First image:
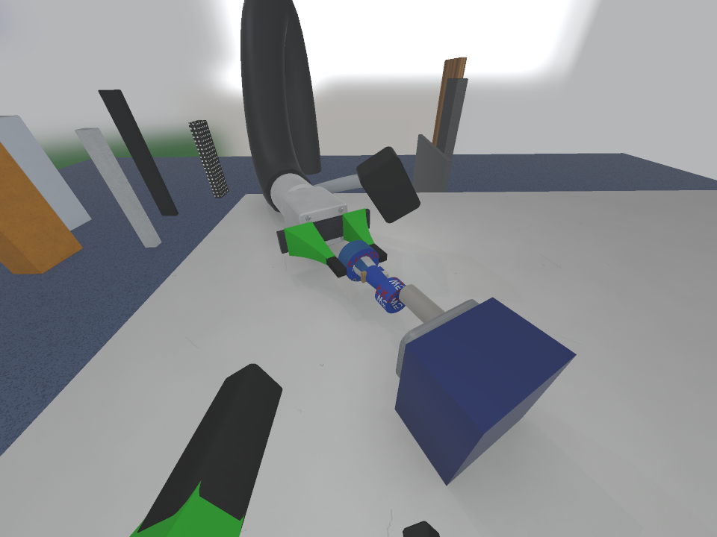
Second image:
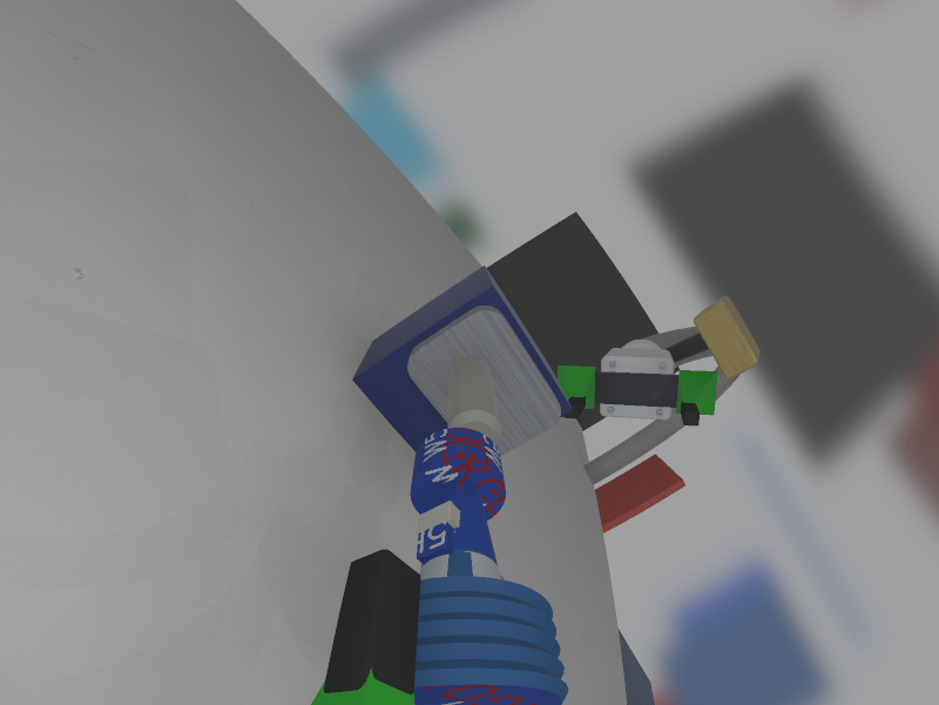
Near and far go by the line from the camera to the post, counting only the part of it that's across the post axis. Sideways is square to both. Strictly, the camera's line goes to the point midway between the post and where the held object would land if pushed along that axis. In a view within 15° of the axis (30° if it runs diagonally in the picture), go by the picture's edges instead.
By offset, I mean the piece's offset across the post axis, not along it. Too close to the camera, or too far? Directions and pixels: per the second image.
Too far.
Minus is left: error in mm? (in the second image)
-4.6 mm
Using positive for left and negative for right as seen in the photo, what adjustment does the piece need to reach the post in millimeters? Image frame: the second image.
-4.6 mm
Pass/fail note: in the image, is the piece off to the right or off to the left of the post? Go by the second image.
Off to the left
